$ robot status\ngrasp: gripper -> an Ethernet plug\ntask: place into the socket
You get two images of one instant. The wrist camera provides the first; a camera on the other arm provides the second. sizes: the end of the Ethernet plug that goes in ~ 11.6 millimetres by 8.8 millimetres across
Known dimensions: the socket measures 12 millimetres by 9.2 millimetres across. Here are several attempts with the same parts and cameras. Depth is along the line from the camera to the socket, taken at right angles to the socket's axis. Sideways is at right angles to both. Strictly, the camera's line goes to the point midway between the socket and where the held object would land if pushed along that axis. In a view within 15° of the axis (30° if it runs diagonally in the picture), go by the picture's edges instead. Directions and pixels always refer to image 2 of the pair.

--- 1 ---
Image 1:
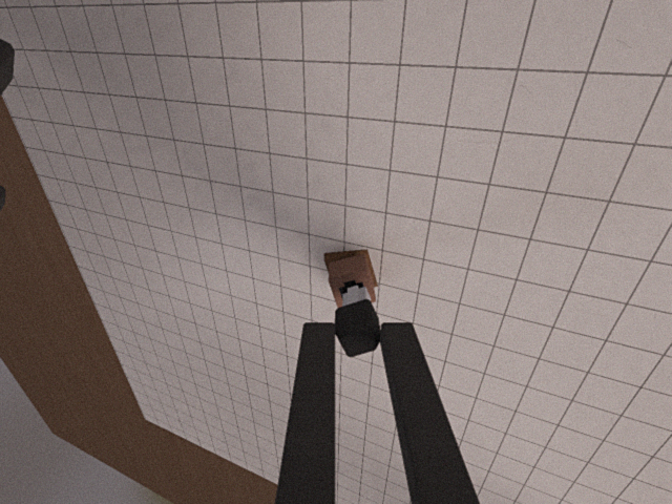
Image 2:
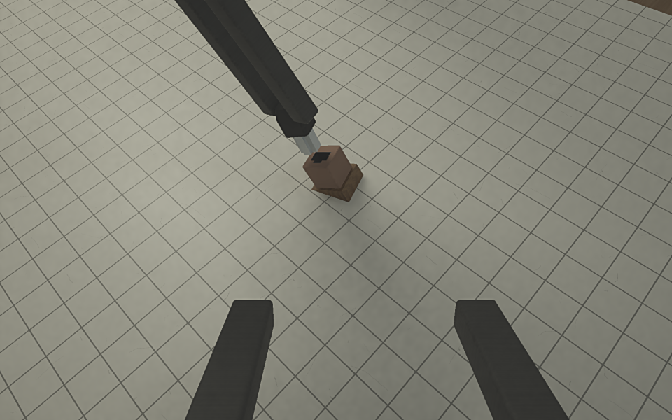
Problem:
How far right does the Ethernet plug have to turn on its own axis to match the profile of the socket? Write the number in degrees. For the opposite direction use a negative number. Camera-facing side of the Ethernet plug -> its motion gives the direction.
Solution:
-6.7
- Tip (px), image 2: [311, 149]

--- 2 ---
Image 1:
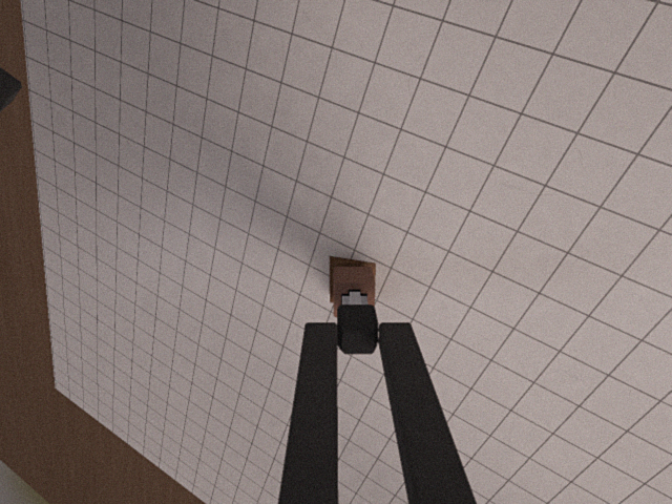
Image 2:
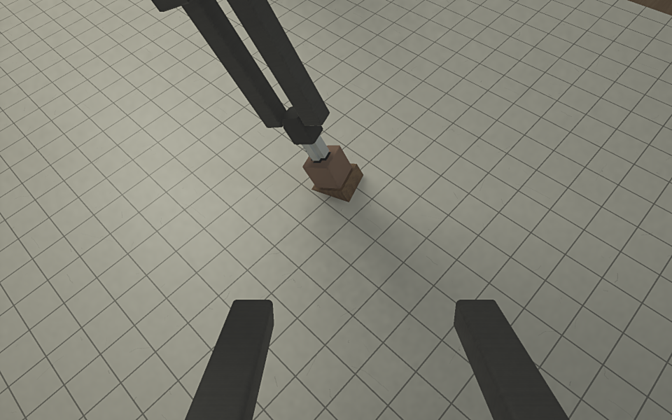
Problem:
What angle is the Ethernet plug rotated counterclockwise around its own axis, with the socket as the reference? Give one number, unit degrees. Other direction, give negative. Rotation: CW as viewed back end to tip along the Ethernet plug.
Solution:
0.0
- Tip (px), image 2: [319, 154]

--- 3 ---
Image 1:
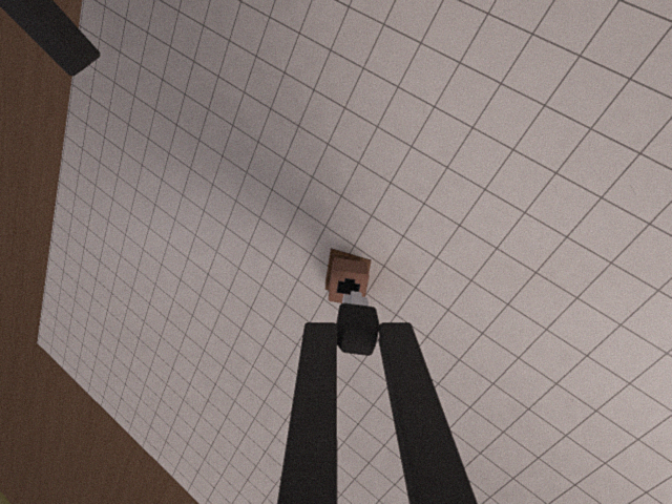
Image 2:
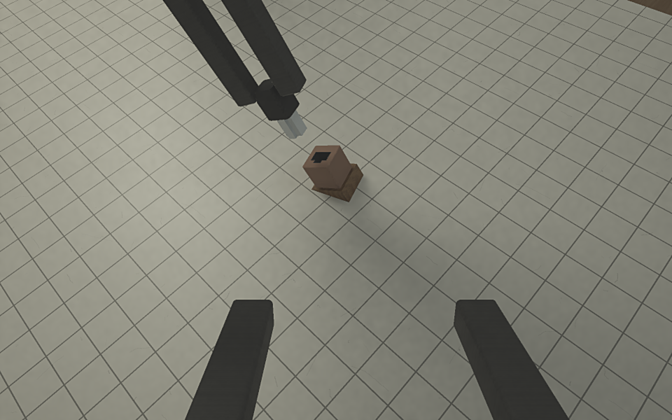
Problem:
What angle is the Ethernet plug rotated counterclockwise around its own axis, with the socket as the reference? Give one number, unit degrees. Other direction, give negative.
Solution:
+0.6
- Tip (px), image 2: [297, 132]

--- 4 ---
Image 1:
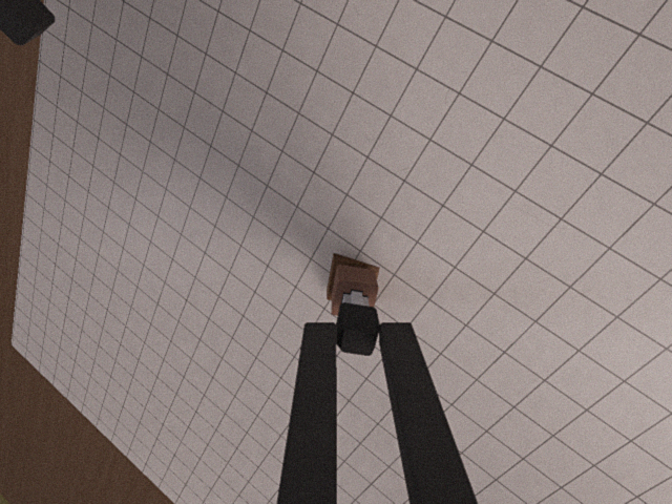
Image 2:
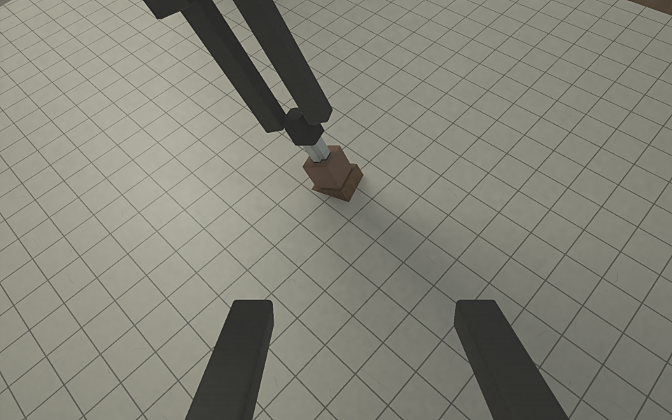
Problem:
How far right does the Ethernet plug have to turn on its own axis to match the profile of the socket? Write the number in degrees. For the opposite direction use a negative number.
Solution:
0.0
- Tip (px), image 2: [320, 155]

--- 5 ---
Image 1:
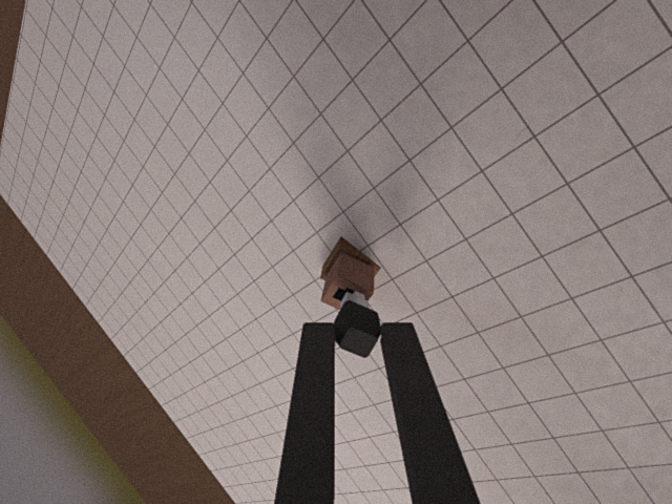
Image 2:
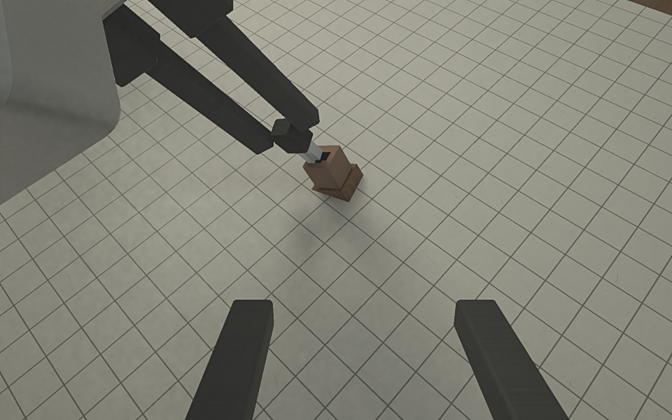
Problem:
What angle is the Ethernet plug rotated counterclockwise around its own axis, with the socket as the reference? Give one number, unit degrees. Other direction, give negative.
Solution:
+1.5
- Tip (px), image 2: [314, 155]
